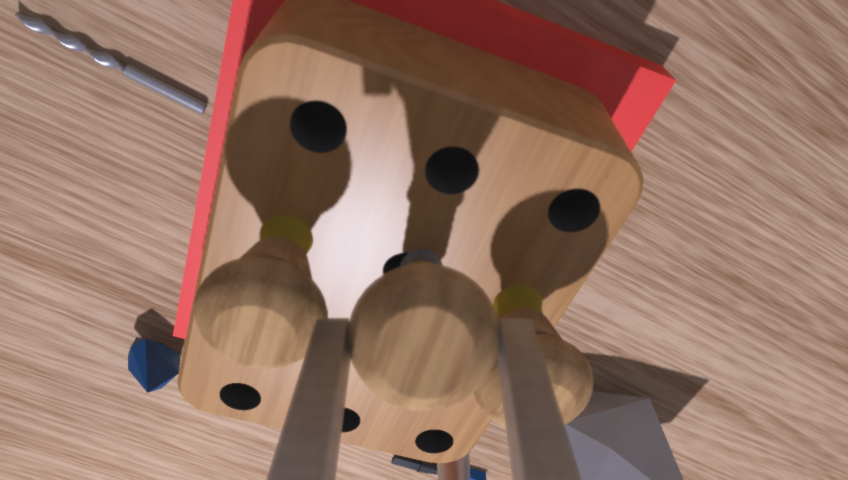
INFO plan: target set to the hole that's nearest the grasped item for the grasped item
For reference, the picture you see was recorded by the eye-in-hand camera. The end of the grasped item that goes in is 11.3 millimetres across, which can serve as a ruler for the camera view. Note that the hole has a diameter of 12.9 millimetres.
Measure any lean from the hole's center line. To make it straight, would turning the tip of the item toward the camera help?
Yes
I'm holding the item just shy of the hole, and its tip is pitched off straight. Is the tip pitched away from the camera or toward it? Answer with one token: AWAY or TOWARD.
AWAY
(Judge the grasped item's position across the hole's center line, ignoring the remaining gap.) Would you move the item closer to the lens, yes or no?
No
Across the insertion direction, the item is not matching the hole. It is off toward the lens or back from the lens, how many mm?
Toward the lens, 3.8 mm.
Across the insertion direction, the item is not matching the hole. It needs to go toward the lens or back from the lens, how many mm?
Back from the lens, 3.8 mm.
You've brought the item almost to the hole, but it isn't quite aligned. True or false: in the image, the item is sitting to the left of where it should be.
False
